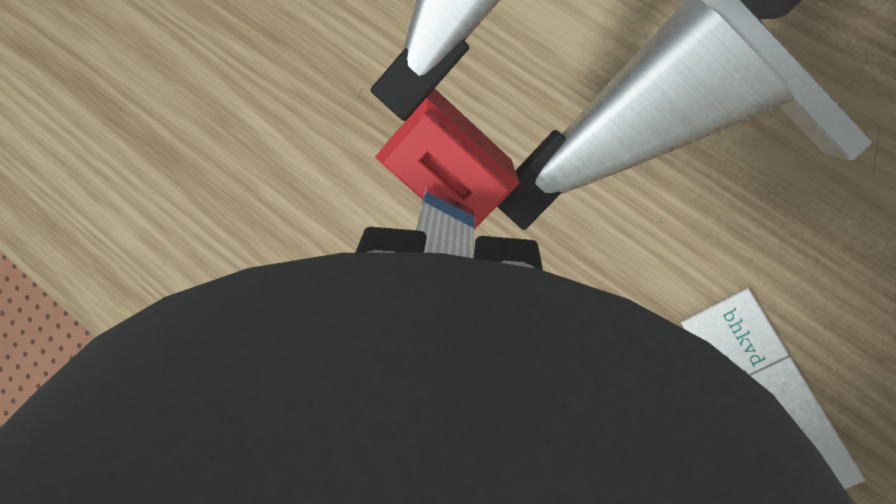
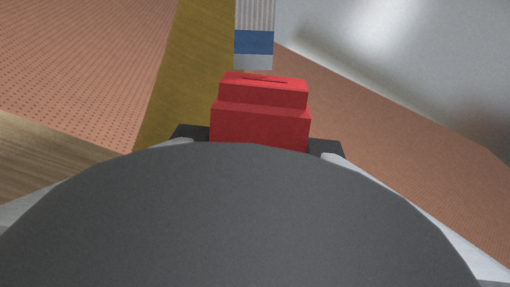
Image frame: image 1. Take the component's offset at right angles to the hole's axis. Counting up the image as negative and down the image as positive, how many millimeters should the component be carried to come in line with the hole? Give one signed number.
-4.2 mm

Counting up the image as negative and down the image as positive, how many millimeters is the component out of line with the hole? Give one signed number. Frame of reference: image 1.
+4.2 mm

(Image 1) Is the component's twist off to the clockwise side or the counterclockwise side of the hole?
counterclockwise

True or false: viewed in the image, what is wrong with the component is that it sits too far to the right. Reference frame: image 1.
True

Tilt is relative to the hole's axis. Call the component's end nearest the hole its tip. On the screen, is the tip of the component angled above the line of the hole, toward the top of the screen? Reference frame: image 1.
Yes

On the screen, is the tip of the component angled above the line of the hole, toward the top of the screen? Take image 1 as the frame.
Yes

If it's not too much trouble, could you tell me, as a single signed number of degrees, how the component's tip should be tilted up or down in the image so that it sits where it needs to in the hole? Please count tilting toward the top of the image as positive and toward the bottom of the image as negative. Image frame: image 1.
-4°

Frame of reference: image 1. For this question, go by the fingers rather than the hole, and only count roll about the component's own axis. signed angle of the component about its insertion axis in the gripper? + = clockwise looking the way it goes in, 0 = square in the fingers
+24°
